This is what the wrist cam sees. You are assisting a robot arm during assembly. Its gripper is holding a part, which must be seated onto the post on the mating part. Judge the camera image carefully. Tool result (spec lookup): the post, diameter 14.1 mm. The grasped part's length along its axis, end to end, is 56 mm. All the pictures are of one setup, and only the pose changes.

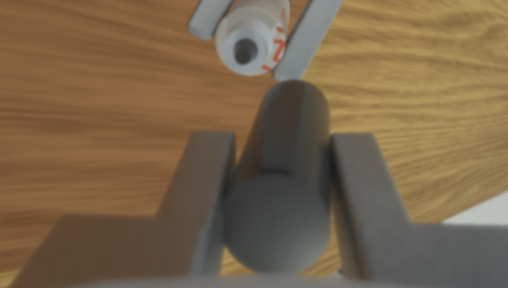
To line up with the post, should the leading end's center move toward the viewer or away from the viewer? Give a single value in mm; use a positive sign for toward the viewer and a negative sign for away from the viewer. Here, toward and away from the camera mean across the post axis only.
8
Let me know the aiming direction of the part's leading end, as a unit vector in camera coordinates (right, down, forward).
[0.14, -0.24, 0.96]
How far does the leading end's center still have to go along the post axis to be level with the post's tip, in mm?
Unclear from nearly end-on: about 0 to 14 mm. A look from the side would settle it.

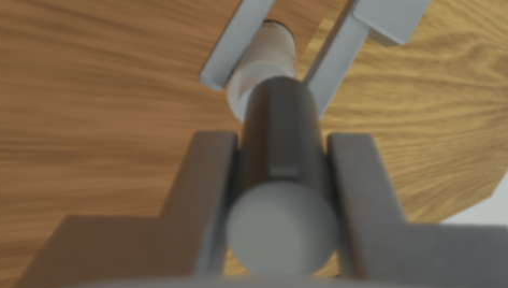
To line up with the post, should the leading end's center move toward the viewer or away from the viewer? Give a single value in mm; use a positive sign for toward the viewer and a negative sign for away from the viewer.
-5
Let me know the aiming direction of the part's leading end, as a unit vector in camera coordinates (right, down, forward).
[0.06, -0.27, 0.96]
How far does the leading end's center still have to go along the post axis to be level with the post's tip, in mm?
5 mm

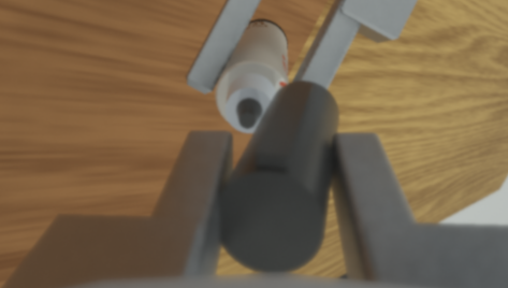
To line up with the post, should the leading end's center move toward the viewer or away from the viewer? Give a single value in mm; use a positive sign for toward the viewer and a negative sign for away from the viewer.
-3
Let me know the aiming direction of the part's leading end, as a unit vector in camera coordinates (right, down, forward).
[0.20, -0.22, 0.95]
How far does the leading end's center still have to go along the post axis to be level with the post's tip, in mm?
1 mm

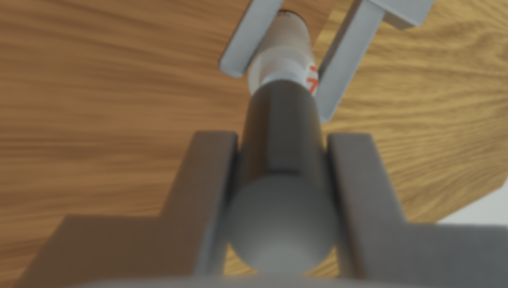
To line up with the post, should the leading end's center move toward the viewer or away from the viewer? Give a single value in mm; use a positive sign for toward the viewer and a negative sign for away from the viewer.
0
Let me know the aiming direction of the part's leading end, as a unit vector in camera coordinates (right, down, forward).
[0.07, -0.24, 0.97]
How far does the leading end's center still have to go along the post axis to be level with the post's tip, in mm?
10 mm

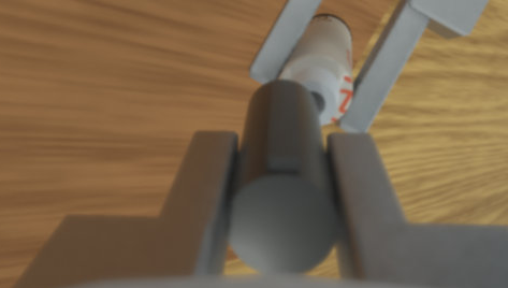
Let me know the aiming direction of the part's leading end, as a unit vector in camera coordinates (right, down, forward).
[0.07, -0.24, 0.97]
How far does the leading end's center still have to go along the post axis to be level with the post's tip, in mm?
1 mm

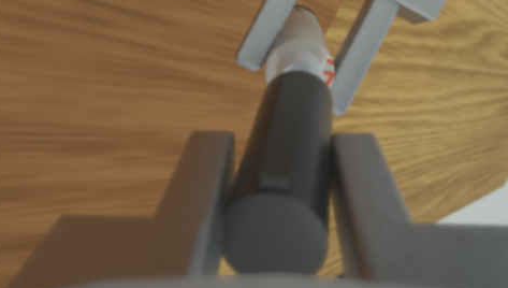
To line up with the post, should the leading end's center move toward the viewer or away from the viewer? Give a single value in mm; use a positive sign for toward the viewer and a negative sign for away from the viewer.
-1
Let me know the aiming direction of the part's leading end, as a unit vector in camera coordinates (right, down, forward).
[0.16, -0.33, 0.93]
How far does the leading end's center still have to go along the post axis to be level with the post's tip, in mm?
14 mm

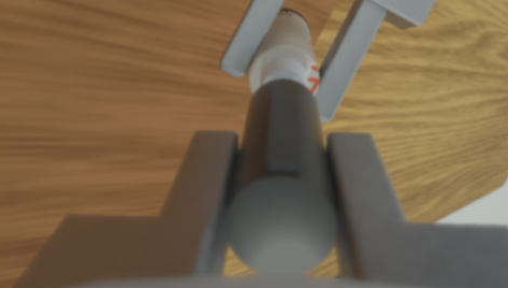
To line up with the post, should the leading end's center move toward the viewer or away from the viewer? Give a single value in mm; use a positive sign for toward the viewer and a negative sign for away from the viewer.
0
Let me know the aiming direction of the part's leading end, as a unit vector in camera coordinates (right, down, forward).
[0.07, -0.24, 0.97]
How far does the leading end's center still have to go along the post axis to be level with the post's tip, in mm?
10 mm

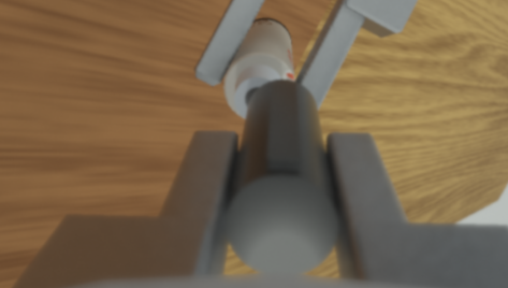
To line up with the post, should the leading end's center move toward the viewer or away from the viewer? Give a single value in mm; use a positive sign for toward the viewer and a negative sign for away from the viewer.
-1
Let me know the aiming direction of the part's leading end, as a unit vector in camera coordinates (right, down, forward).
[0.07, -0.24, 0.97]
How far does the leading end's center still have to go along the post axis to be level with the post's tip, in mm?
5 mm
